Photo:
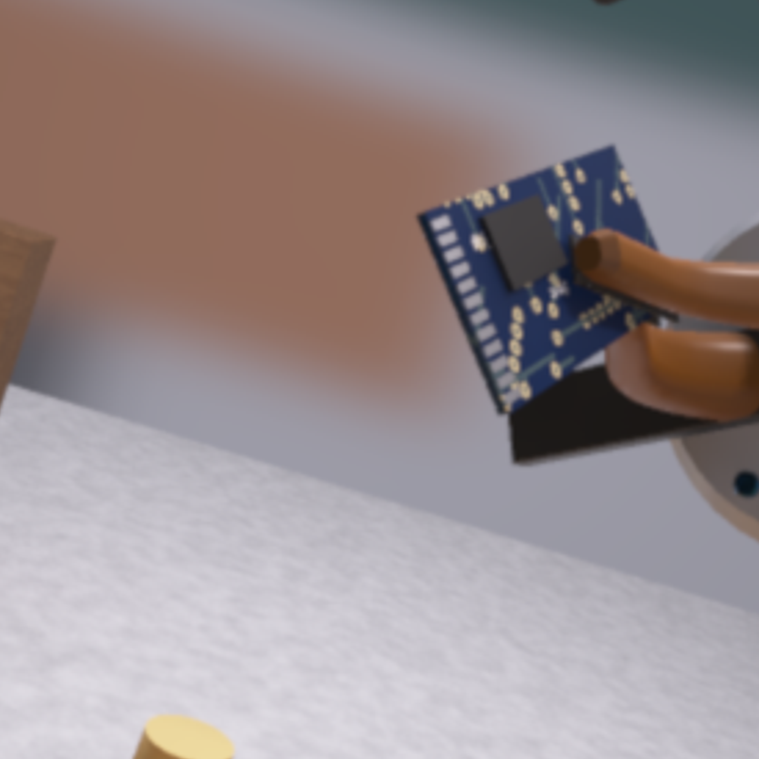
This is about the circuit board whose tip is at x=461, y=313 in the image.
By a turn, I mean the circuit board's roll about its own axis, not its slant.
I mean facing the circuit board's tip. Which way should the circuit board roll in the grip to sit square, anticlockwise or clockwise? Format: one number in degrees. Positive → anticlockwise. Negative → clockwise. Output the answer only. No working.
-2.8
